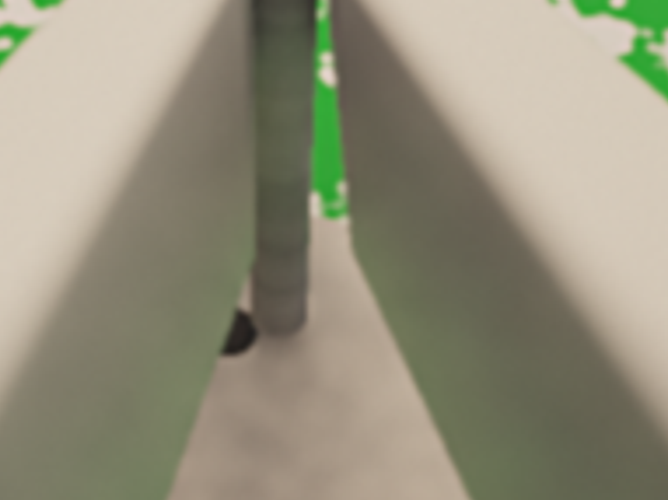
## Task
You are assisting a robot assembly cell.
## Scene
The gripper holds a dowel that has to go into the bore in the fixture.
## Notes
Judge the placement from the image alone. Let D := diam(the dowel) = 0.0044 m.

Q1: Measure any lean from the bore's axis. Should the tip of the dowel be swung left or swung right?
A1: It should be swung right.
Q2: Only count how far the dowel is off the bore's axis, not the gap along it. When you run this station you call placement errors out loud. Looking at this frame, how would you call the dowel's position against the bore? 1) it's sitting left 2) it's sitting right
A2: 2
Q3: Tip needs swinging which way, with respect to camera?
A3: Away from the camera.
